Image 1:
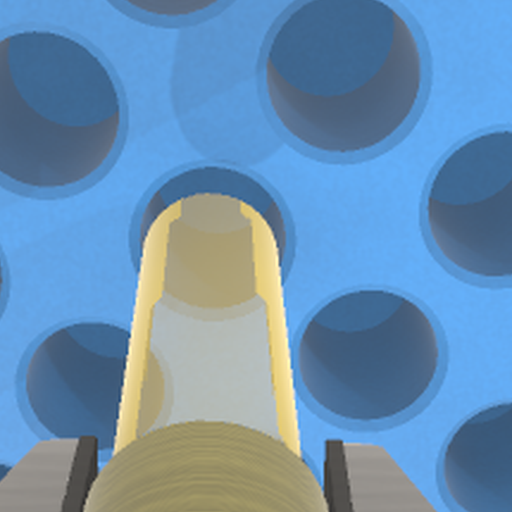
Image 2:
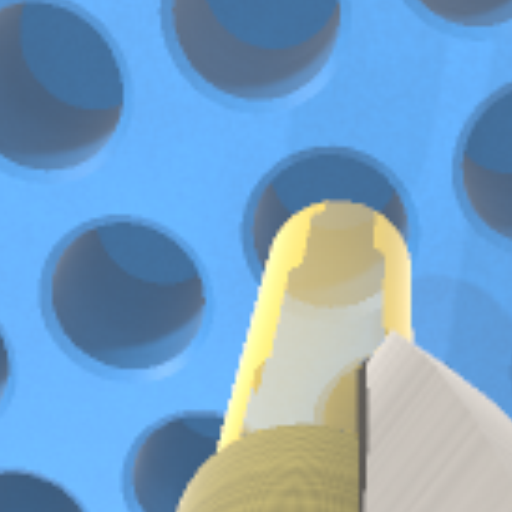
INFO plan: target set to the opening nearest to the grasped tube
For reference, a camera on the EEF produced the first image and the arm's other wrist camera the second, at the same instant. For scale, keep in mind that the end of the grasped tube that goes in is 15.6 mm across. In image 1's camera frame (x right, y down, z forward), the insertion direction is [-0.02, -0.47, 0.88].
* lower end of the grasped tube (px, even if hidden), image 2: (339, 268)
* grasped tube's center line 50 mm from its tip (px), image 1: (207, 456)
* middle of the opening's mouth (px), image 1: (212, 242)
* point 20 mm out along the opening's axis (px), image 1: (208, 297)
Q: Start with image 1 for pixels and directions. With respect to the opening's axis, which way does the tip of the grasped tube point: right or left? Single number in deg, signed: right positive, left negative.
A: -1
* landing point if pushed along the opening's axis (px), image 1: (212, 231)
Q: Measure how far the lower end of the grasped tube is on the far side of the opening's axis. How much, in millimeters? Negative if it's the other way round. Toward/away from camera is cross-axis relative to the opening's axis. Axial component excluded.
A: -1.4
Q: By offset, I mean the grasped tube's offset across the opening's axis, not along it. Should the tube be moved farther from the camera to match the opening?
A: Yes
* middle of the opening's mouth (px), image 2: (330, 236)
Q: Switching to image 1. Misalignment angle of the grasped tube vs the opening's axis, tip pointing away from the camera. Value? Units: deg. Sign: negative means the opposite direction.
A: -1
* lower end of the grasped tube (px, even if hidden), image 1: (210, 256)
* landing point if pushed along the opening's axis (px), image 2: (340, 242)
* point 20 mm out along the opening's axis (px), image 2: (327, 293)
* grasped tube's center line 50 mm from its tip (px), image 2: (315, 469)
